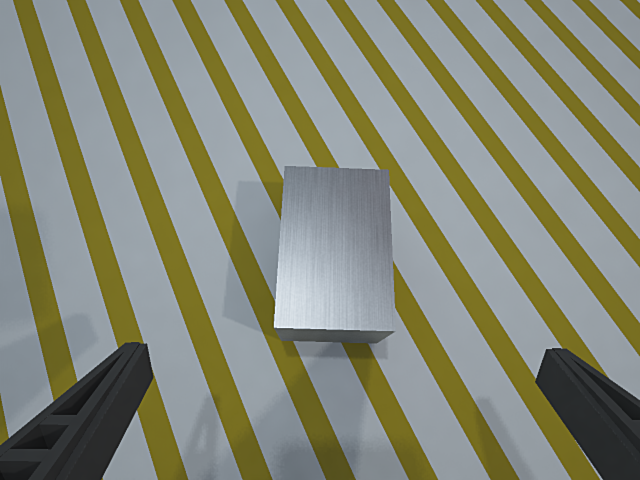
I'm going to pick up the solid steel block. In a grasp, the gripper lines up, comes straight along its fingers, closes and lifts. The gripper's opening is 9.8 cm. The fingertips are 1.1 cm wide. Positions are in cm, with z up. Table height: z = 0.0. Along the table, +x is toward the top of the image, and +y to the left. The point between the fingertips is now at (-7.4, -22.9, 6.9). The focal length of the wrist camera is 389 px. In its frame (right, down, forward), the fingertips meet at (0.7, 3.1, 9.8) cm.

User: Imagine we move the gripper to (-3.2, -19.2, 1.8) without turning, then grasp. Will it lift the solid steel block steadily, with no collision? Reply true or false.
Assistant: false

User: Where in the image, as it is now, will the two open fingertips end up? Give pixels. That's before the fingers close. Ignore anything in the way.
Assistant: (123, 259) and (362, 264)
